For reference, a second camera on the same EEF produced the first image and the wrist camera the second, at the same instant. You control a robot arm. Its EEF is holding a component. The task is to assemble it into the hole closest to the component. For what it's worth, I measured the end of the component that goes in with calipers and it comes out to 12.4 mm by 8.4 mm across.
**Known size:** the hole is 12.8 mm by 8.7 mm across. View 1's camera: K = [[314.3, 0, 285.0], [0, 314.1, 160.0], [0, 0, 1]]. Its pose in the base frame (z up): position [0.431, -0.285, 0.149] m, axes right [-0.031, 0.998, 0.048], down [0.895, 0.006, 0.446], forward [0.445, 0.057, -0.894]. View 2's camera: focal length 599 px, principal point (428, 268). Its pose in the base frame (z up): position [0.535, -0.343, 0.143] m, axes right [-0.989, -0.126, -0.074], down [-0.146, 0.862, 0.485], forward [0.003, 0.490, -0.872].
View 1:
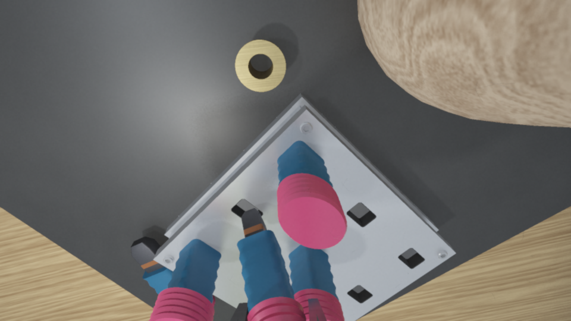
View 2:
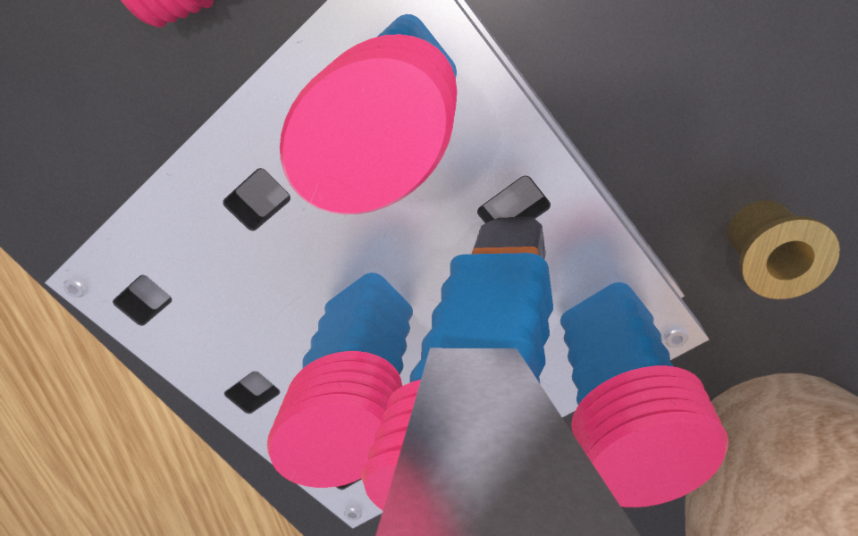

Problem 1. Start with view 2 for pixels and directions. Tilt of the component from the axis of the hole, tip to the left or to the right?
Right
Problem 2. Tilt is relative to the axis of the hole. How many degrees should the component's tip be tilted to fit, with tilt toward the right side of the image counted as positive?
-12.0°
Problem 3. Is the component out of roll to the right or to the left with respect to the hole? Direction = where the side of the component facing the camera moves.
Right
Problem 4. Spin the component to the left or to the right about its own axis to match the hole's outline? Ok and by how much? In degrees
29.3° left
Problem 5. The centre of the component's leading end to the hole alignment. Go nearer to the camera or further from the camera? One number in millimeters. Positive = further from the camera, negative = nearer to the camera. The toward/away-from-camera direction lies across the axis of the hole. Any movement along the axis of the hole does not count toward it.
-2.7
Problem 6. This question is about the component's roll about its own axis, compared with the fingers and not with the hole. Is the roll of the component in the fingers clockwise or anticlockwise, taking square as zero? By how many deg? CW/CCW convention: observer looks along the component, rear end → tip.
9.1° anticlockwise
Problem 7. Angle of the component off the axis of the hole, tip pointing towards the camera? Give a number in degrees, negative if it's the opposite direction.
8.9
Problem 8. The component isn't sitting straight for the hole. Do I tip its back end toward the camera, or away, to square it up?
Toward
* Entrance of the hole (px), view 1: (247, 211)
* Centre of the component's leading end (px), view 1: (252, 215)
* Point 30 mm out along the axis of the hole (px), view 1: (242, 257)
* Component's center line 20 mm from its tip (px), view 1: (260, 249)
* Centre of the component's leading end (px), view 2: (516, 227)
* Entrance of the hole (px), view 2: (513, 208)
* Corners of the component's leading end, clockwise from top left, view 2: (495, 217), (533, 216), (536, 237), (499, 238)
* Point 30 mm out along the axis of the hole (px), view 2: (522, 280)
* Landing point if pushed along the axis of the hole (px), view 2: (515, 220)
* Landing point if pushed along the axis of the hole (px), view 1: (252, 210)
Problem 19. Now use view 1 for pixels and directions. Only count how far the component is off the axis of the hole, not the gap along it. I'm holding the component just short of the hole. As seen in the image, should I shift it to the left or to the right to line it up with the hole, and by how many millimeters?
To the left, 2.5 mm
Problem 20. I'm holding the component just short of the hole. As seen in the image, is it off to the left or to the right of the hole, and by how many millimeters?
To the right, 2.5 mm
